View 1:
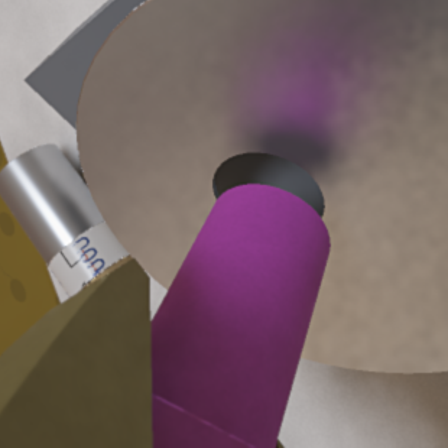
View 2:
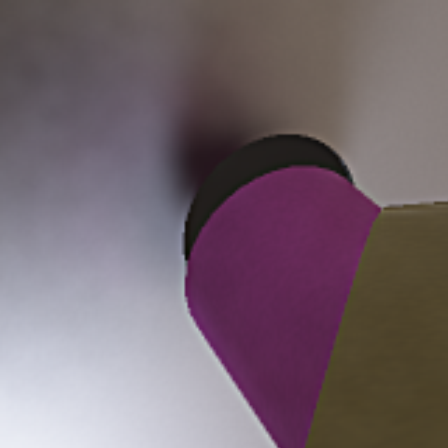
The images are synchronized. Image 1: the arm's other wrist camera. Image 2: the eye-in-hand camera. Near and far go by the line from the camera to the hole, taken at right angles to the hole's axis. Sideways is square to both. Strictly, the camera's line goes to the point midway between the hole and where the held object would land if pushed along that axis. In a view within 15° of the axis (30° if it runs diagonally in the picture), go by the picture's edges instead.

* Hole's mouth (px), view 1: [267, 197]
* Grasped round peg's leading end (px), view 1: [268, 233]
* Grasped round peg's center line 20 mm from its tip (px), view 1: [233, 321]
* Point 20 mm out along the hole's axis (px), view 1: [238, 277]
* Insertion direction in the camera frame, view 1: [0.29, -0.58, 0.76]
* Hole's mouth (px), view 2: [274, 222]
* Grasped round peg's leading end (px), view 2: [283, 259]
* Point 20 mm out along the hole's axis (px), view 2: [347, 286]
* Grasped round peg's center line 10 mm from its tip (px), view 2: [321, 301]
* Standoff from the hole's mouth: 10 mm
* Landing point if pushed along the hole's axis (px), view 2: [250, 228]
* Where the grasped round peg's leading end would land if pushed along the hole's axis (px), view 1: [281, 195]
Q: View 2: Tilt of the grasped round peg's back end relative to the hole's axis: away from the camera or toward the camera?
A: Away
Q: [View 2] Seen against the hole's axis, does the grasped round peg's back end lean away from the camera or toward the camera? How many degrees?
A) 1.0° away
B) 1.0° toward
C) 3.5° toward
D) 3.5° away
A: D
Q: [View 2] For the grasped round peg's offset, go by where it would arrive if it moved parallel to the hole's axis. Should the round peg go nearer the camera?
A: No
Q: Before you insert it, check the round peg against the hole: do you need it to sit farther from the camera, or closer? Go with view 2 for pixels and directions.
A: Farther
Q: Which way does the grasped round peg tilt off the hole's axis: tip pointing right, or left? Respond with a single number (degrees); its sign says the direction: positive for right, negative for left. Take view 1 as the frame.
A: +2.8
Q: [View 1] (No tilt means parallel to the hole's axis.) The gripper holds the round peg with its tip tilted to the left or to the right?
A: The tip is tilted to the right.
